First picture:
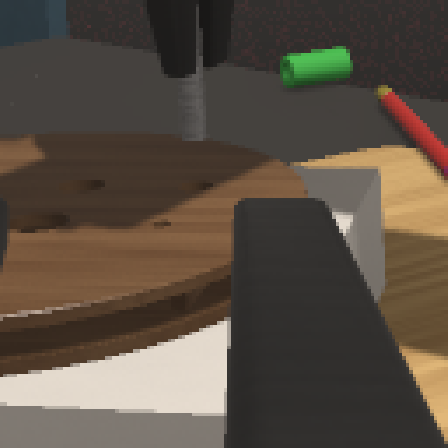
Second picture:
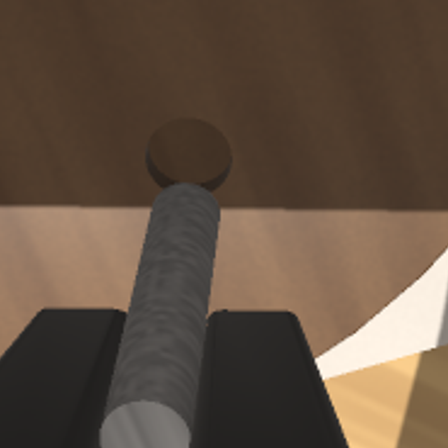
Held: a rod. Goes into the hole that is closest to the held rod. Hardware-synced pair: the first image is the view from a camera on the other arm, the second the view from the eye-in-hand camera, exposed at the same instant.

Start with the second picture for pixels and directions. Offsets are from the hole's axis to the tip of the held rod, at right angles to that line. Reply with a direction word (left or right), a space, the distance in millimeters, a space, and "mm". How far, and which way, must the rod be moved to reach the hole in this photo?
left 0.6 mm
